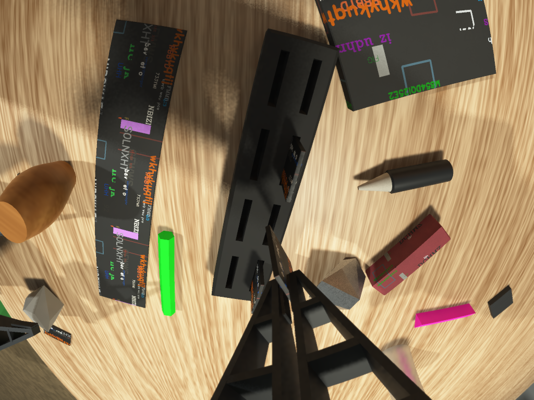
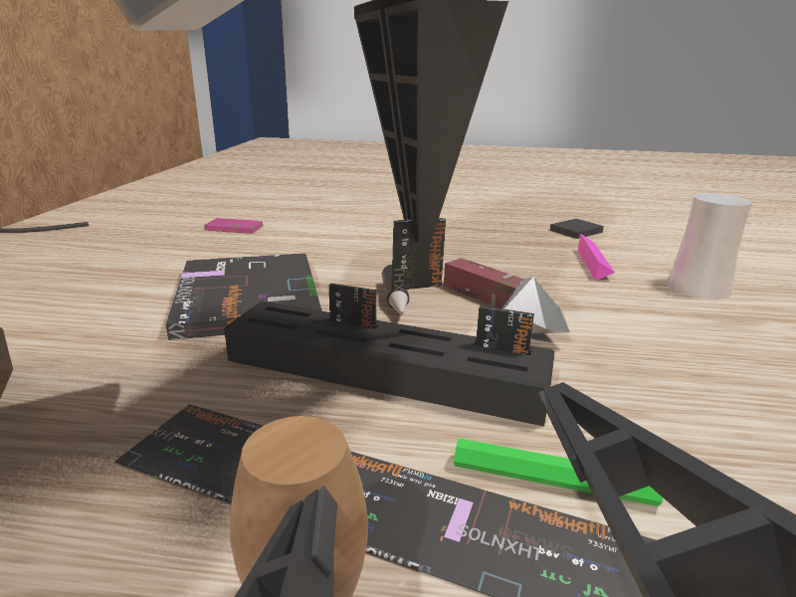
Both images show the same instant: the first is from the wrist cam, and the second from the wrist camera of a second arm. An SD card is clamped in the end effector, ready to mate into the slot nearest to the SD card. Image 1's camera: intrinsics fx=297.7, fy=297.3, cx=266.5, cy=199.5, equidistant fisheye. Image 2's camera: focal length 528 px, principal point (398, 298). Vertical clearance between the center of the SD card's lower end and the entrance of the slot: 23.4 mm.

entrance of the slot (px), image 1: (271, 225)
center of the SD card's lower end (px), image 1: (278, 245)
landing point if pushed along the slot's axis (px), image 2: (415, 333)
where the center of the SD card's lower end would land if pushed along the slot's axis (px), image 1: (274, 218)
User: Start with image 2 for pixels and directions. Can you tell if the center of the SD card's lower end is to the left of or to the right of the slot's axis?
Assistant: left
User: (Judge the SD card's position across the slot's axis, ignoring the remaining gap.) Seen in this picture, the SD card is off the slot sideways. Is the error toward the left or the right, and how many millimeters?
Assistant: Toward the left, 5 mm
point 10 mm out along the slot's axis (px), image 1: (272, 236)
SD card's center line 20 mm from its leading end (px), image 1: (284, 274)
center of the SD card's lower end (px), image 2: (416, 287)
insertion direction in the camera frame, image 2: [-0.02, 0.91, 0.41]
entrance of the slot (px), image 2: (424, 335)
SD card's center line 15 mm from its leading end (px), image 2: (418, 256)
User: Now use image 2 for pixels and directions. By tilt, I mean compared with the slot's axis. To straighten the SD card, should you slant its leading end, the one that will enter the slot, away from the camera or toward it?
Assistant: away
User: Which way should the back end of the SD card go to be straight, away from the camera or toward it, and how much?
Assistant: Toward the camera, 2 degrees.
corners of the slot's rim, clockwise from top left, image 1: (273, 204), (281, 205), (269, 245), (262, 244)
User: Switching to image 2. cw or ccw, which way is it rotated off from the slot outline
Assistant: ccw
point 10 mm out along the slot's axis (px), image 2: (425, 316)
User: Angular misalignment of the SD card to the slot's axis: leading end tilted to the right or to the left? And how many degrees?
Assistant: left, 1 degree
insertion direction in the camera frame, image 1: [-0.06, -0.46, 0.89]
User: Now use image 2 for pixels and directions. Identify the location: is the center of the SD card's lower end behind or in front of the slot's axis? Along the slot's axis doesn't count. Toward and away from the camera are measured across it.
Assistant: behind
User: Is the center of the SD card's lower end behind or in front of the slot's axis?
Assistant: behind
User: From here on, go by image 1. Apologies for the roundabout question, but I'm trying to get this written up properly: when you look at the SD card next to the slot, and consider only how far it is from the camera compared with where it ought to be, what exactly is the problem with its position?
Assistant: It's too close to the camera
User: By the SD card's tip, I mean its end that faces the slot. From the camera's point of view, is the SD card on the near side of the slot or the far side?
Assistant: The near side.
